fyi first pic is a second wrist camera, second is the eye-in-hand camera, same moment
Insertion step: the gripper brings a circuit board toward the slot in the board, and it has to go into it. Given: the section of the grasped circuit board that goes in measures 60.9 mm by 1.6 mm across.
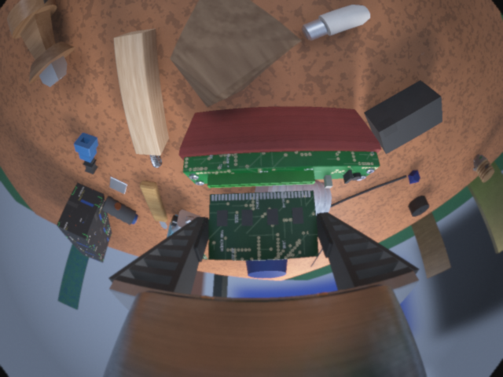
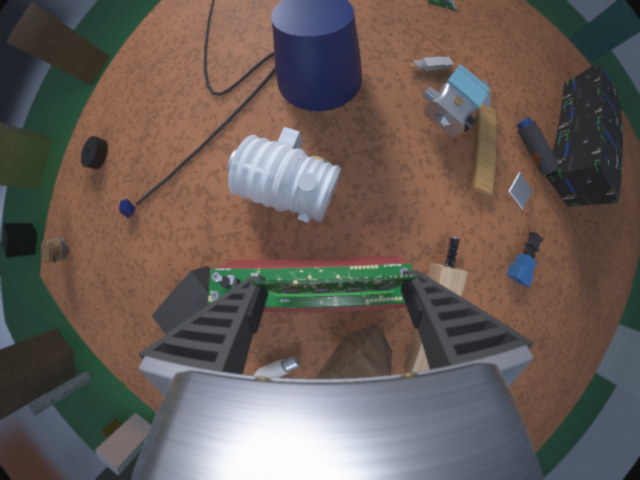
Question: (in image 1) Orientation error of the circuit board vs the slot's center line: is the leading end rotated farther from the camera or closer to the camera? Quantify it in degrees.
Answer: 0.0°
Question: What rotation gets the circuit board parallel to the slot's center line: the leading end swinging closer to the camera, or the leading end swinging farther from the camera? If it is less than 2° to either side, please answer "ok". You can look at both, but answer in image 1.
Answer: ok
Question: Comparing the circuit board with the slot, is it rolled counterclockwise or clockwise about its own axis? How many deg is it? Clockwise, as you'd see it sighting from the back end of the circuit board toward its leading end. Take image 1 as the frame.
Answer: 0.2° counterclockwise
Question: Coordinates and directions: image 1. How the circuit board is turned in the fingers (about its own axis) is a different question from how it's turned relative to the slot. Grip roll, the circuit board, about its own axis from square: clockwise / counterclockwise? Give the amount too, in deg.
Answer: 0.0°
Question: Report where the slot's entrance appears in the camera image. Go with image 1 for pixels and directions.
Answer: (261, 184)
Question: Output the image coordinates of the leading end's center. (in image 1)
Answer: (261, 192)
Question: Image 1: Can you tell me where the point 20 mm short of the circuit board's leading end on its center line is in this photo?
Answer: (262, 227)
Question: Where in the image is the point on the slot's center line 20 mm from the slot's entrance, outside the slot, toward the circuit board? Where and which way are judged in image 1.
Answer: (262, 218)
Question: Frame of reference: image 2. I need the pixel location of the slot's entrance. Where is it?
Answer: (334, 291)
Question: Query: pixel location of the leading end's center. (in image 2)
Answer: (334, 290)
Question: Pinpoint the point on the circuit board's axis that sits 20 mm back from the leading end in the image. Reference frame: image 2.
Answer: (334, 286)
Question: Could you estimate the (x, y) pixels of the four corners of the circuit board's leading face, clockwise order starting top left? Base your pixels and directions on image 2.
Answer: (277, 290), (390, 286), (391, 289), (277, 293)
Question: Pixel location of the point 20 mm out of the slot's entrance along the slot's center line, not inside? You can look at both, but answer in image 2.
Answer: (334, 287)
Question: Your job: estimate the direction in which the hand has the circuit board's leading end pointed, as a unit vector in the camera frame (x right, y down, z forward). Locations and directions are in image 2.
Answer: [0.07, 0.31, 0.95]
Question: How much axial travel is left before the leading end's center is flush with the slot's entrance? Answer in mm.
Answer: 4.8 mm
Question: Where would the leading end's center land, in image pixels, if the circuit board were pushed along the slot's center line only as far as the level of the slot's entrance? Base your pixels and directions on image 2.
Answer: (334, 291)
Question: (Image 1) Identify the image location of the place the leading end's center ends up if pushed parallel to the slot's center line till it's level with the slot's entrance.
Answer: (261, 184)
